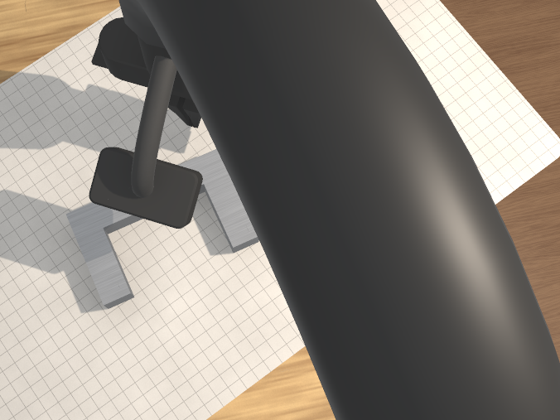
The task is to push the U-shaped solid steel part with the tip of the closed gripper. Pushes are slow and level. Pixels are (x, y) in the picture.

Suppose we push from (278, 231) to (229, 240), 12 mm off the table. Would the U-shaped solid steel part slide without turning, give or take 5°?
No.
